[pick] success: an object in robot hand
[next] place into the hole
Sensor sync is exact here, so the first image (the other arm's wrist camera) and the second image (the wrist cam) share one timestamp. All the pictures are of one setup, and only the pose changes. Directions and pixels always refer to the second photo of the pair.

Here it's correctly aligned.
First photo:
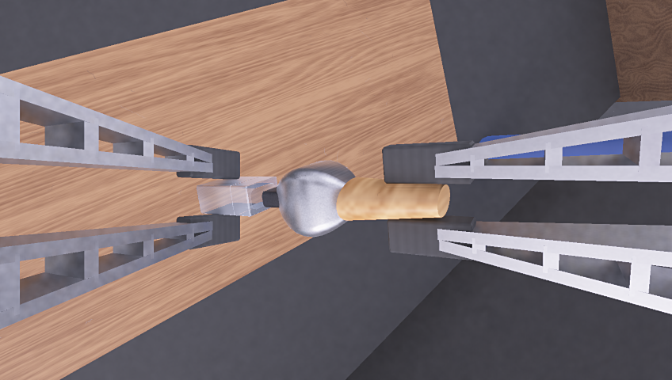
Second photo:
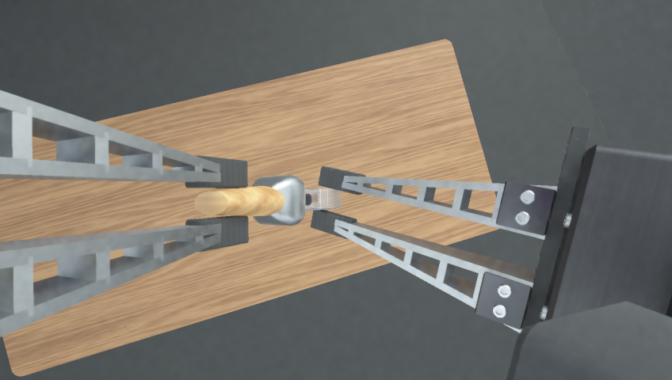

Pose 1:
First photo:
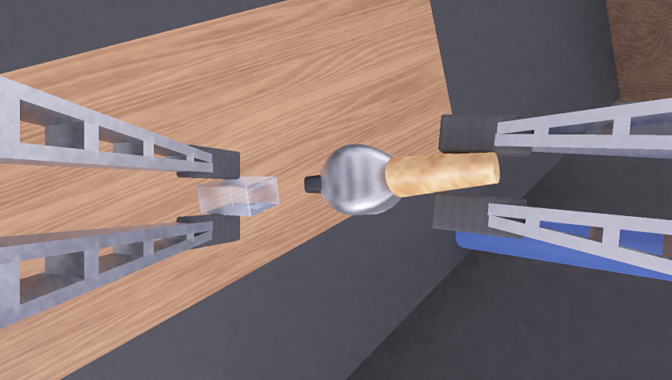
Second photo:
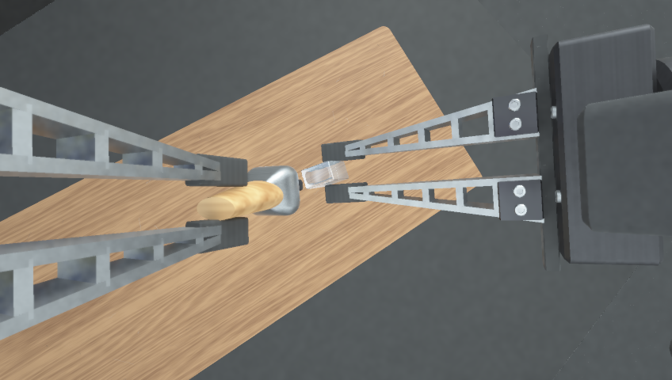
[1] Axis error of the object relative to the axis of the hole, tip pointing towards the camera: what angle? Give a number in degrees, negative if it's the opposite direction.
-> -1.0

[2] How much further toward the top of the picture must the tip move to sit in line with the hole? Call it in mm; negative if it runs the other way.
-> 3.8

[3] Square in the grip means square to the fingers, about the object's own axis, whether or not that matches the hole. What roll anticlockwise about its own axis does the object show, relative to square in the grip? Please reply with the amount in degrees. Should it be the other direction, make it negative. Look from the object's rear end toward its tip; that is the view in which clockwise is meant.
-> 0.3

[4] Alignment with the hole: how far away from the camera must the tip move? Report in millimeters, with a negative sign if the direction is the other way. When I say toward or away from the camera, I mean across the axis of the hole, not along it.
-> -6.3

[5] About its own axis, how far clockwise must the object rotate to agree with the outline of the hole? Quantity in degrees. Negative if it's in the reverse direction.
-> -15.5

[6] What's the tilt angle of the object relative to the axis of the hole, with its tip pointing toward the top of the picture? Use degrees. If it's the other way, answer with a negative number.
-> 5.1

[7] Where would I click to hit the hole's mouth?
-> (316, 175)

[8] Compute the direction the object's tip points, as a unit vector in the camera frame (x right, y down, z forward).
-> [0.33, -0.15, 0.93]
